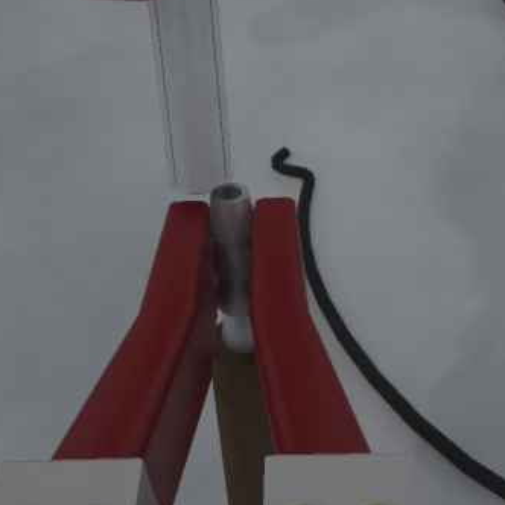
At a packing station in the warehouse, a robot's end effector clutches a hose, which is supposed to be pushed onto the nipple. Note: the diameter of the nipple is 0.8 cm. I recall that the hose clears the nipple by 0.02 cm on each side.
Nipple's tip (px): [229, 193]
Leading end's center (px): [200, 178]
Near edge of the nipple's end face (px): [231, 203]
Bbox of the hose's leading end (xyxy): [168, 162, 233, 195]
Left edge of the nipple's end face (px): [210, 195]
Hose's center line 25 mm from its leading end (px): [186, 35]
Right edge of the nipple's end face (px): [248, 190]
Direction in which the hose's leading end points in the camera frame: [0.05, 0.93, 0.37]
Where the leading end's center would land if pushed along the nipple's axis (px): [201, 184]
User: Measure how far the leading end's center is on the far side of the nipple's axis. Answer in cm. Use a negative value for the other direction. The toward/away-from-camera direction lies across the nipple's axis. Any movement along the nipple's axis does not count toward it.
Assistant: 0.37
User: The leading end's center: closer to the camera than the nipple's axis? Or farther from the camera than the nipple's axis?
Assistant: Farther
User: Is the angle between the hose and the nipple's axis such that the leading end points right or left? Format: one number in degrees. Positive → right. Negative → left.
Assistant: -1
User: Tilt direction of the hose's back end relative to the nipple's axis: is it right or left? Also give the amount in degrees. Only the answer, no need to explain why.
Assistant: Right, 1°
